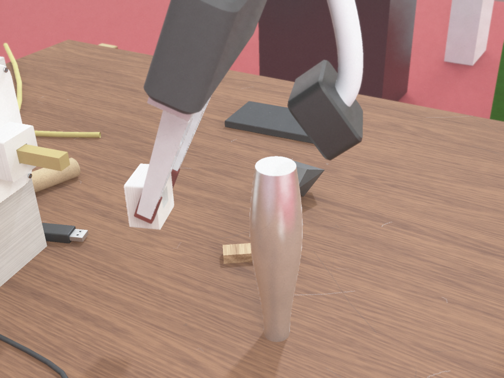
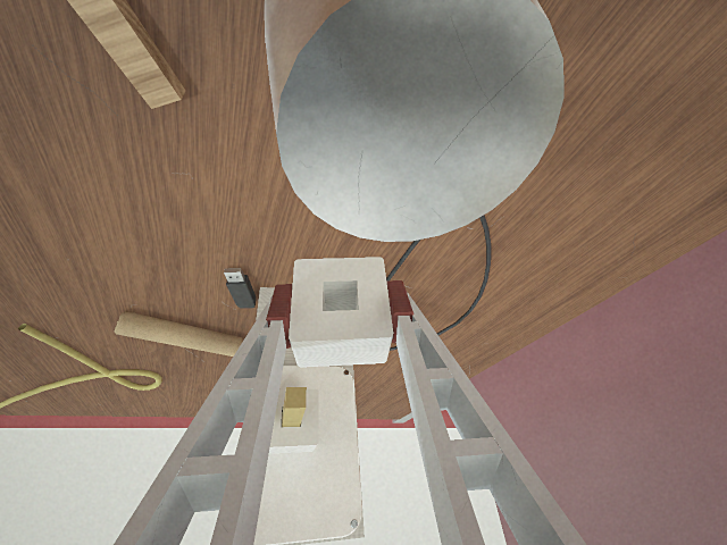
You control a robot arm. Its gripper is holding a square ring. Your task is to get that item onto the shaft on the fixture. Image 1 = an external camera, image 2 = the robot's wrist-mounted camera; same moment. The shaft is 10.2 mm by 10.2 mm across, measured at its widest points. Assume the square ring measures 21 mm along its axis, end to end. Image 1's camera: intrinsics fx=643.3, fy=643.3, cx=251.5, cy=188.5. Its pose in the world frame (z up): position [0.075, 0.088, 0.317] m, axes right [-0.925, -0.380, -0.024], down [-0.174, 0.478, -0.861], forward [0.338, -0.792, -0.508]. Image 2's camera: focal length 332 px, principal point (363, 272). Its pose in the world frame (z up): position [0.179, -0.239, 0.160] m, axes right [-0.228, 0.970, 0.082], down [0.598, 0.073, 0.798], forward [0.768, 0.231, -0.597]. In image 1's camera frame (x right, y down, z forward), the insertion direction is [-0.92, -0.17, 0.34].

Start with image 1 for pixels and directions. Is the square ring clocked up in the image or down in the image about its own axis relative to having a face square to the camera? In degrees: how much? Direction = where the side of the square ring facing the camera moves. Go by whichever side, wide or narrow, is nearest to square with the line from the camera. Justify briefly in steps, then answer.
Across its leading end, its midline runs from (132, 173) to (137, 215)
Square to the camera, that would run from (137, 171) to (133, 218)
So it's rolled about 32° down in the image
Answer: 32° down
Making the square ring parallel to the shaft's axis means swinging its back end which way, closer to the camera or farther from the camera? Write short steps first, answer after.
If it were straight, the square ring would be seen about 60° from end-on
It's seen about 69° from end-on
Its back end leans 69 - 60 = 9° farther from the camera, so its leading end points closer to the camera
Answer: Closer
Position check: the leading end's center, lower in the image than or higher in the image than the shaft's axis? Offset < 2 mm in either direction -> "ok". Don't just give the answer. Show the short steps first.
Leading end at (135, 194), shaft at (64, 161)
Gap along the axis ≈ 63.7 mm
Pushed straight on, it lands at (55, 178)
Its miss has a component of 18.4 px down in the image
Scale that way ≈ 1.43 px/mm
Offset = 18.4 / 1.43 = 12.9 mm
Answer: Lower
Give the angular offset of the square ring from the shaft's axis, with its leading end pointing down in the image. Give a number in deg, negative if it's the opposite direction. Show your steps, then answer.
Leading end at (135, 194)
20 mm back along its center line: (164, 197)
If it were straight, that would be at (161, 200)
The difference has a component of 3.4 px up in the image
At about 1.54 px/mm, that's 3.4 / 1.54 = 2.2 mm
Its back end leans asin(2.2 / 20) = 6° that way, so its leading end points down in the image
Answer: 6
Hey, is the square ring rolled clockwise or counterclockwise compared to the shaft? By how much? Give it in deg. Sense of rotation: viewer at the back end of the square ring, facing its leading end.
1° clockwise
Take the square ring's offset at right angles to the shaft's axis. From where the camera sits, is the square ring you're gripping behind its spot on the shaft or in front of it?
In front
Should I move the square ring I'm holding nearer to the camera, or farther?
I should move it farther.
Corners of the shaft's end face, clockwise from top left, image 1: (58, 158), (67, 152), (70, 164), (61, 171)
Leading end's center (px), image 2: (341, 325)
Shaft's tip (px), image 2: (296, 397)
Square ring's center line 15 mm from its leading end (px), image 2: (340, 304)
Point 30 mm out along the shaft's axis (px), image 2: (300, 376)
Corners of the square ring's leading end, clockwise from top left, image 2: (301, 291), (378, 289), (387, 363), (296, 367)
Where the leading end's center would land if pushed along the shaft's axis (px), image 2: (319, 382)
